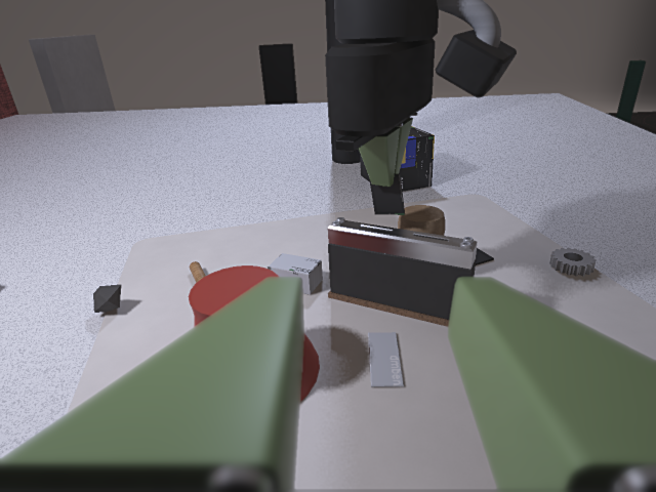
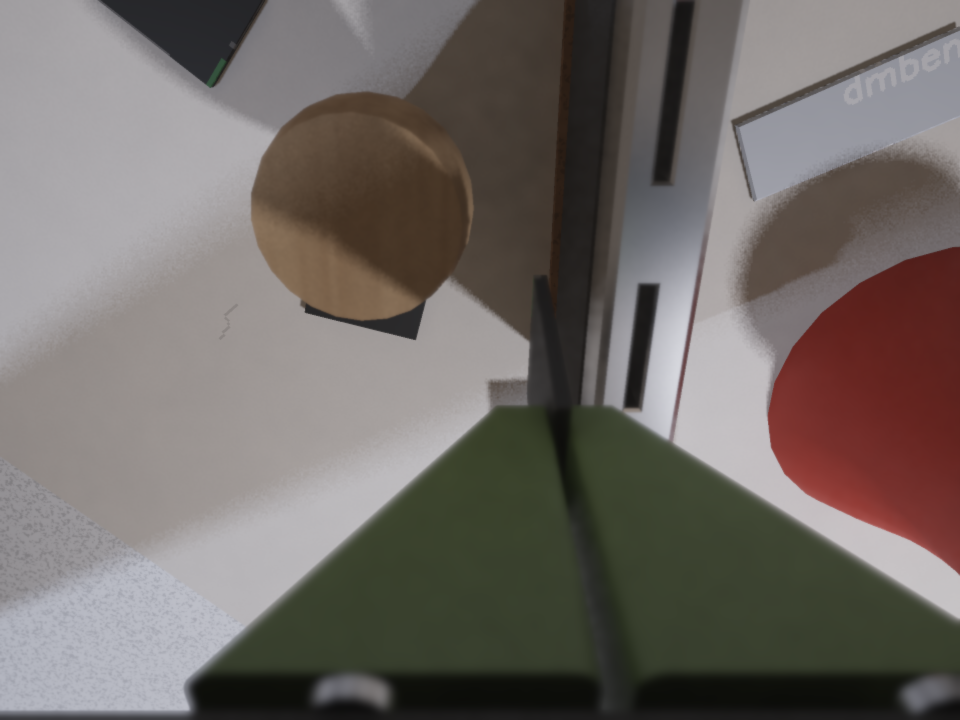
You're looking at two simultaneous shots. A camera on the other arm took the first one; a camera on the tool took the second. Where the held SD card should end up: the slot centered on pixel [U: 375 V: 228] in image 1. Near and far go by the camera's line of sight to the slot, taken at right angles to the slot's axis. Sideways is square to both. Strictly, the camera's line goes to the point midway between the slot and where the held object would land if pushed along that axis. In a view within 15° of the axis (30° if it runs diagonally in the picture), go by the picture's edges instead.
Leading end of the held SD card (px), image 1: [389, 214]
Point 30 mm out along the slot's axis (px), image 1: [375, 190]
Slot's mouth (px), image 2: [640, 351]
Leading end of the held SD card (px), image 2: [536, 337]
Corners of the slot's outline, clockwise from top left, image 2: [640, 286], [656, 286], [639, 409], [625, 409]
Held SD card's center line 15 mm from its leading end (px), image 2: [544, 394]
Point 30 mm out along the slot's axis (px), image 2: [689, 452]
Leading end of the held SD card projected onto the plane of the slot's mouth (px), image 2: [534, 327]
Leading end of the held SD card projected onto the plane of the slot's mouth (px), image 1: [389, 219]
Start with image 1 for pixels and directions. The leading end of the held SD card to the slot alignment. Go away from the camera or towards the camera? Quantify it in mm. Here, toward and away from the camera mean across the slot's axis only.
Towards, 16.1 mm
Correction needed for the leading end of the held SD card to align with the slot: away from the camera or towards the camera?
Towards
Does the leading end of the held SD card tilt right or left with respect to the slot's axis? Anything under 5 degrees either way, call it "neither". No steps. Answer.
Right
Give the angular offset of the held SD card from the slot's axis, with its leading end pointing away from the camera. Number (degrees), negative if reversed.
-3
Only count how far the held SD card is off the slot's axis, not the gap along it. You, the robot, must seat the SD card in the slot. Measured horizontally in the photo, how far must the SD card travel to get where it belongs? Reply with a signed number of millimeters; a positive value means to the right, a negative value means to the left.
-10.9 mm
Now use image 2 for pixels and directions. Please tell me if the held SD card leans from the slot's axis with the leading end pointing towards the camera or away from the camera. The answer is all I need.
Towards
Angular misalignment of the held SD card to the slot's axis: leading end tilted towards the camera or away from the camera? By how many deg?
Towards, 8 degrees
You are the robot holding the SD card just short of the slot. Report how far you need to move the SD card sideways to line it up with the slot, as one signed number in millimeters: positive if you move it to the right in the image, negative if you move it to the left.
+16.0 mm
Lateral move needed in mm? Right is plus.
16.0 mm
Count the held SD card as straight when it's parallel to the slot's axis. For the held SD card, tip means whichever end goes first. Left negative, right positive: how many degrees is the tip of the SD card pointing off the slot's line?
3°
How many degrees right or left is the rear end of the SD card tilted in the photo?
3° left.
